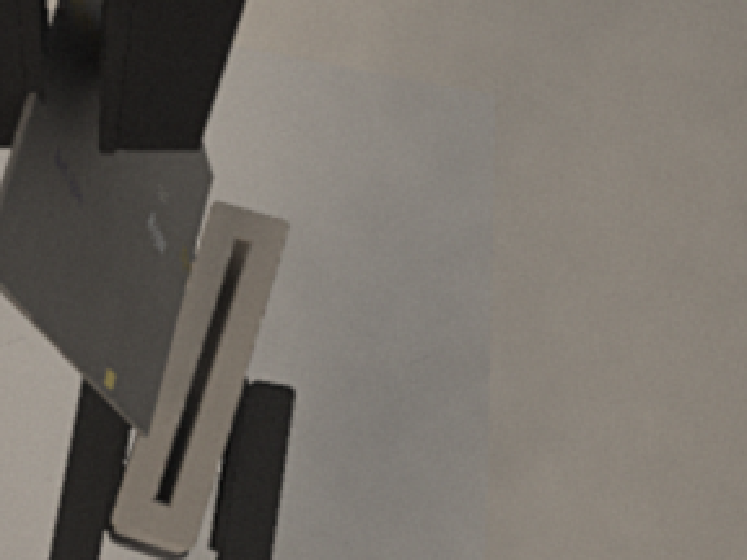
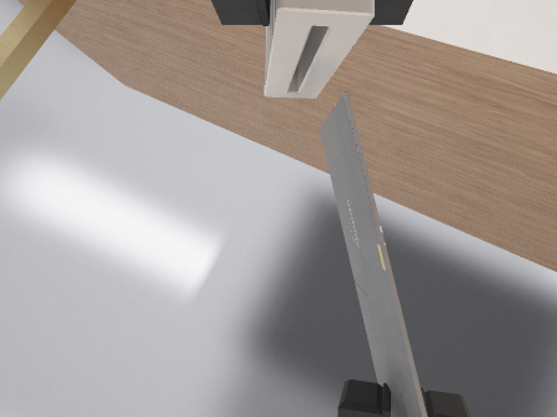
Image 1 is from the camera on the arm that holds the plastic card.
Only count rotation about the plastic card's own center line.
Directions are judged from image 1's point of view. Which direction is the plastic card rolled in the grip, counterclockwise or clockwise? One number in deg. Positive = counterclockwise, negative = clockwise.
-15.1

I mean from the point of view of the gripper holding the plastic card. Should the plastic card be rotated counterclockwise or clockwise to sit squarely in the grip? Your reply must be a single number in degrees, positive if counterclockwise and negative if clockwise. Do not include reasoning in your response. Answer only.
15.1
